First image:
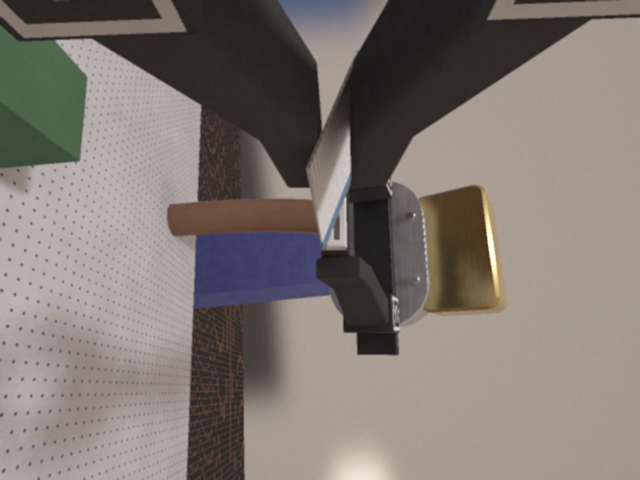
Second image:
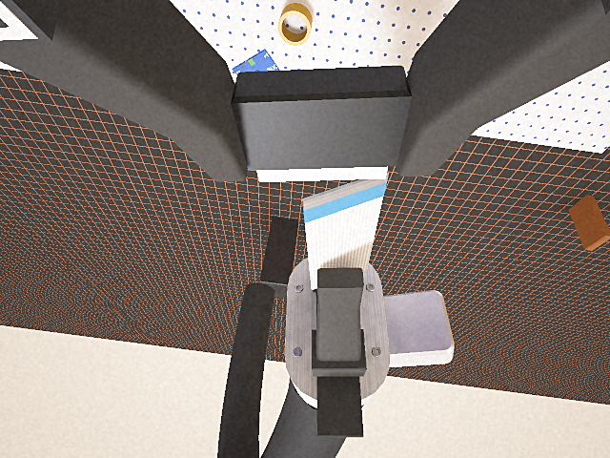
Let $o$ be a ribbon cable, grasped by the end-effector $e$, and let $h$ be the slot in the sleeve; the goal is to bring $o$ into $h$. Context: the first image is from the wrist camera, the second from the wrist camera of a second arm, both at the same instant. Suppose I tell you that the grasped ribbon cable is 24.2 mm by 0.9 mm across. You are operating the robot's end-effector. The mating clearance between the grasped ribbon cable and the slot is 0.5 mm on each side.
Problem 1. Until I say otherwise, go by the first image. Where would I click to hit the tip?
[336, 216]

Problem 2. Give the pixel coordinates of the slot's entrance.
[335, 204]

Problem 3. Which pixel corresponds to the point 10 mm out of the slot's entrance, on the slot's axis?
[337, 193]

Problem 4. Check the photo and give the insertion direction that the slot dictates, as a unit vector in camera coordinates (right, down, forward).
[-0.01, 0.25, 0.97]

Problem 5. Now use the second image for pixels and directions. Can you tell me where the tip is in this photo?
[346, 185]

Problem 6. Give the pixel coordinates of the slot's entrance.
[321, 171]

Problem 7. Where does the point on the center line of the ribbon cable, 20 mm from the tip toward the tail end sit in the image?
[343, 227]

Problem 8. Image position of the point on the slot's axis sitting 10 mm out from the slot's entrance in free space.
[322, 197]

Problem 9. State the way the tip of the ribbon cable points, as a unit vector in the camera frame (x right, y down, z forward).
[-0.05, -0.53, -0.84]

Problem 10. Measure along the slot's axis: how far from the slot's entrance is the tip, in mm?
5.6 mm

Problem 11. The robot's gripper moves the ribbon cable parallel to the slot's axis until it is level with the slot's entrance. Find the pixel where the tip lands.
[347, 169]

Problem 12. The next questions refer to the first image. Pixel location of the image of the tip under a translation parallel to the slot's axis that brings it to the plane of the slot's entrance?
[335, 221]

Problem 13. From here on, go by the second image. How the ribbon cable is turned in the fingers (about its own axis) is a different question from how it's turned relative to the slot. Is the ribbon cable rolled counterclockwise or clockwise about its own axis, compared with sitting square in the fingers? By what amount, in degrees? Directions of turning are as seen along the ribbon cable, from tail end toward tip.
21.3 degrees clockwise

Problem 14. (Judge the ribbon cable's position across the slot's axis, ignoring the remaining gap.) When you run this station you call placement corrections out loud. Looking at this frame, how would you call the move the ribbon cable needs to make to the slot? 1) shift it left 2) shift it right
1

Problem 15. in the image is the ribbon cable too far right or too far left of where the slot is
too far right

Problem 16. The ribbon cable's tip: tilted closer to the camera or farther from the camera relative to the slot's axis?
Closer

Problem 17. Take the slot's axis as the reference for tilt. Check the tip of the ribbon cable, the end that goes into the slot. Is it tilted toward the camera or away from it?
Toward the camera

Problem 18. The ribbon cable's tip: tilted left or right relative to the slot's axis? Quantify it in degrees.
0.2 degrees right

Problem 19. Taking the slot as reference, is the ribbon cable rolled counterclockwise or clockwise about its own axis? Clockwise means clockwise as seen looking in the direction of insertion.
Clockwise

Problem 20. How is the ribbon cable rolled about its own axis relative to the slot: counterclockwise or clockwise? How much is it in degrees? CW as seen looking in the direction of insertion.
21.3 degrees clockwise

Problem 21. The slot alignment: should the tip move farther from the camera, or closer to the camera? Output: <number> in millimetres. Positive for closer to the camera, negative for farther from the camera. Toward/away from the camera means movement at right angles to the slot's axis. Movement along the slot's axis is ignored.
0.5
